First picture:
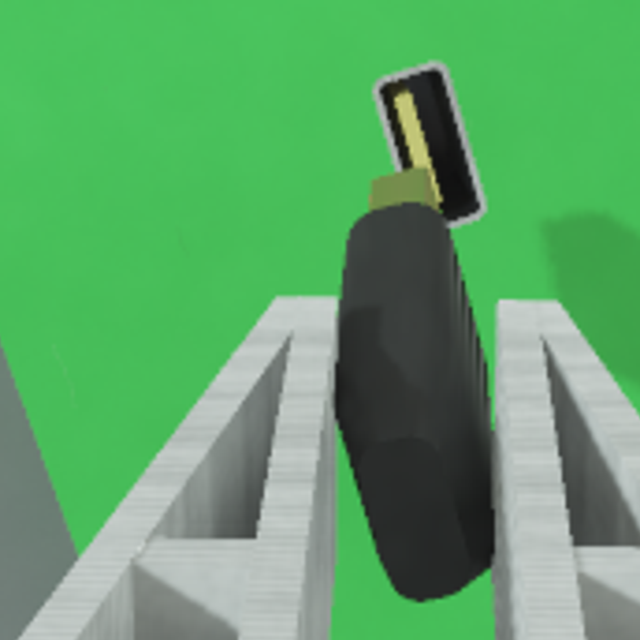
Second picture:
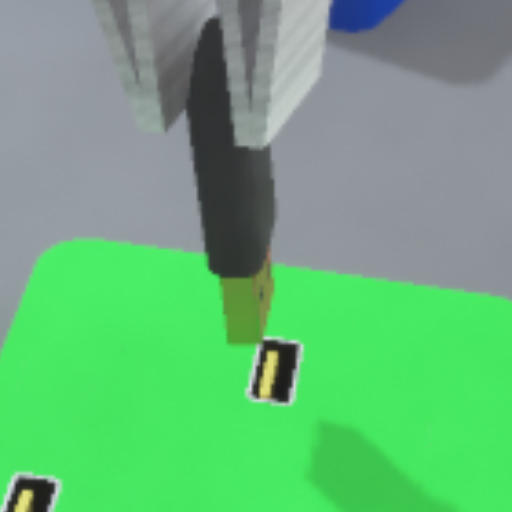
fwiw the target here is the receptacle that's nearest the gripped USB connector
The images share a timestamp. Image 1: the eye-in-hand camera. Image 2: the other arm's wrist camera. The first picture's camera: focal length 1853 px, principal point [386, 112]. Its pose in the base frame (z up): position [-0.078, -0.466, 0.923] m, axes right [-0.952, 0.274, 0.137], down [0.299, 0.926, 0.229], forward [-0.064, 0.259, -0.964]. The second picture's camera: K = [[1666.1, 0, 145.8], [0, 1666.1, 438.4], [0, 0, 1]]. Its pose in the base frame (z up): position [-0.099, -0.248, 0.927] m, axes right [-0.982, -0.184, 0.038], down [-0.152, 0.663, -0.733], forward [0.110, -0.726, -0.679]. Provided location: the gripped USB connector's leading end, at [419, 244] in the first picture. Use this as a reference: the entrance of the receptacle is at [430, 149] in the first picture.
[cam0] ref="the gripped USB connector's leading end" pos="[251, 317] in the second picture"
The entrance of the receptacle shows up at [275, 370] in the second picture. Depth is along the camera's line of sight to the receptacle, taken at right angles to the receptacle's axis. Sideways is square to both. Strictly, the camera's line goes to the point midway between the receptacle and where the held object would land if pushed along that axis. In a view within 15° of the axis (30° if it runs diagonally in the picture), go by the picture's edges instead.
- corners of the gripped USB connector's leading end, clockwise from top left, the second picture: [241, 289], [274, 289], [261, 346], [227, 346]
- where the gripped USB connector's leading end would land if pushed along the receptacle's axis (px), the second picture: [244, 382]

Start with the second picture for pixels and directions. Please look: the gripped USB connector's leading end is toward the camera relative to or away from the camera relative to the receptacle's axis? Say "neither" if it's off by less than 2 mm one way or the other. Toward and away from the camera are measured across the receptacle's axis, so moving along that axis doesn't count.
toward

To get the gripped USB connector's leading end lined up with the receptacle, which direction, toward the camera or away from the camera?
away
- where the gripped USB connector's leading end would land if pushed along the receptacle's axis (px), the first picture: [397, 202]
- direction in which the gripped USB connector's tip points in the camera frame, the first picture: [0.02, -0.29, 0.96]

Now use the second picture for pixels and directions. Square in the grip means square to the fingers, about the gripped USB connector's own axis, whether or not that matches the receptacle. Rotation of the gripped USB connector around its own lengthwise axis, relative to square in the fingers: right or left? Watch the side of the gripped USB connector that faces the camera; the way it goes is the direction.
right
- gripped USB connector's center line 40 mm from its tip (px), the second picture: [220, 46]
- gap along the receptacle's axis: 11 mm
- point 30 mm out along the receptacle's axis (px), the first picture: [503, 264]

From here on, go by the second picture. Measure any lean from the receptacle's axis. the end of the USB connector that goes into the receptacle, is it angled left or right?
right

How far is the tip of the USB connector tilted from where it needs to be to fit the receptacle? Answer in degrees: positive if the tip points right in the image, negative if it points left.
+10°

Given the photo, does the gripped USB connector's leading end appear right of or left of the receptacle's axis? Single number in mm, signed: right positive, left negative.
-4

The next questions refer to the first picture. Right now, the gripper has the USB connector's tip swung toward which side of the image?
Right
